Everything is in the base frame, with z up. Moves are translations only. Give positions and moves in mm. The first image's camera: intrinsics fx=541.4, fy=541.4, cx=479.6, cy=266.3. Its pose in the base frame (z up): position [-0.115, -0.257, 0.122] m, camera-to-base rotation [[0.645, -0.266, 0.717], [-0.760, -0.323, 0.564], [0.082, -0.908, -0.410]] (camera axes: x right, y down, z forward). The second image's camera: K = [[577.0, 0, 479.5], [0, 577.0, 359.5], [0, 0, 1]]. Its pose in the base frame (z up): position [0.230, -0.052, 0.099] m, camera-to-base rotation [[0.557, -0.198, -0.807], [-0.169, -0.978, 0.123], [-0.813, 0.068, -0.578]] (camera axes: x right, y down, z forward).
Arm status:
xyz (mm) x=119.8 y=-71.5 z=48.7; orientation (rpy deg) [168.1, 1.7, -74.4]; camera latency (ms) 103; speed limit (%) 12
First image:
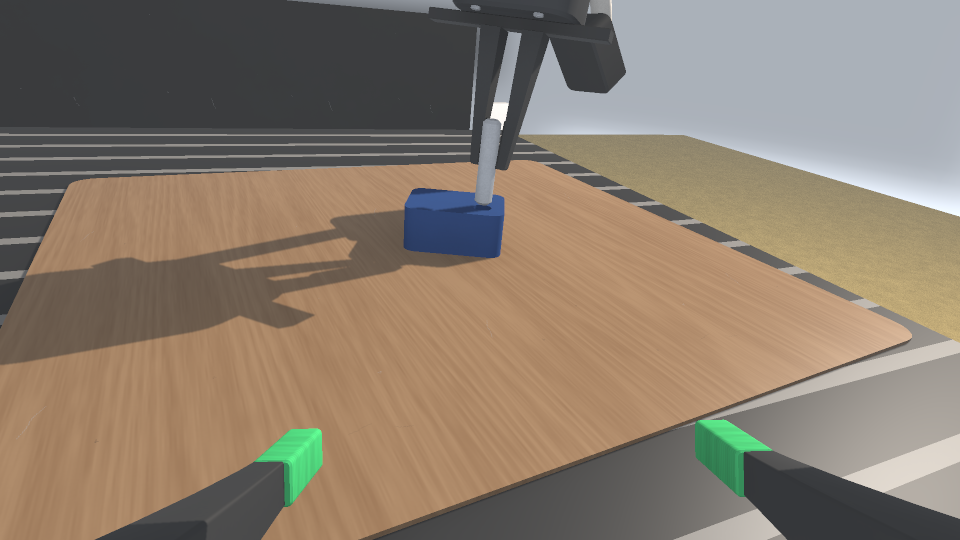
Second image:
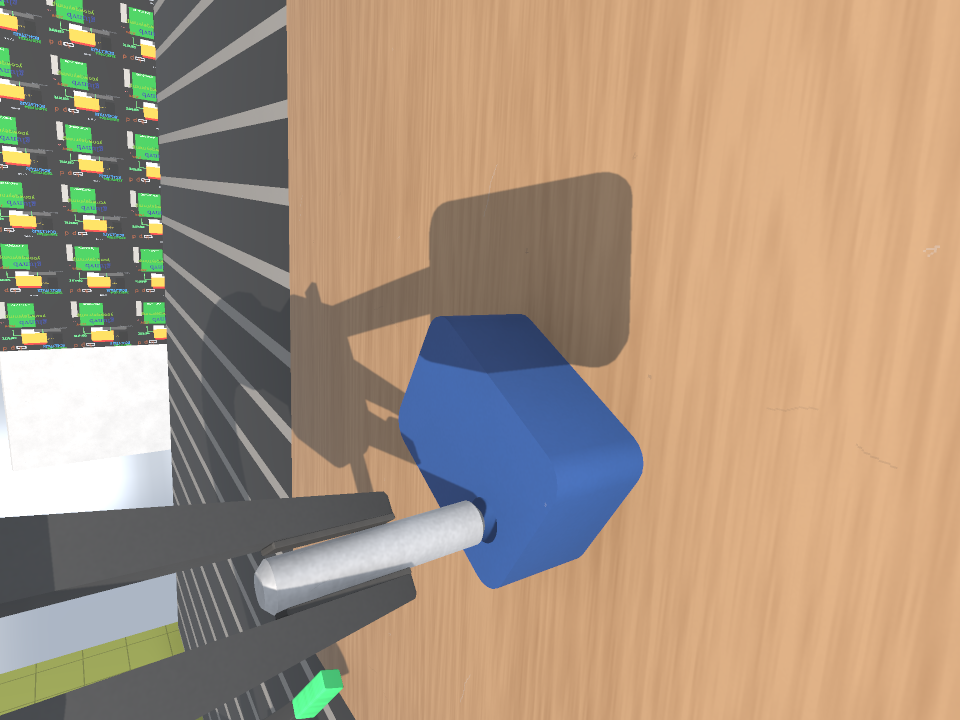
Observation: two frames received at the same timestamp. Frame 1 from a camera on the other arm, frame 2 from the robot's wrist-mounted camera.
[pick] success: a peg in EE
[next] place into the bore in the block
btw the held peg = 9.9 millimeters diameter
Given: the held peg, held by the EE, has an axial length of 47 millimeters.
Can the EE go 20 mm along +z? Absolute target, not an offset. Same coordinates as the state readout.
x=119.8 y=-71.5 z=68.7

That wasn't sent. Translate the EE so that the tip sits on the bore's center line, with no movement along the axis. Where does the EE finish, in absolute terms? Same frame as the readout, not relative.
x=119.2 y=-71.9 z=48.7
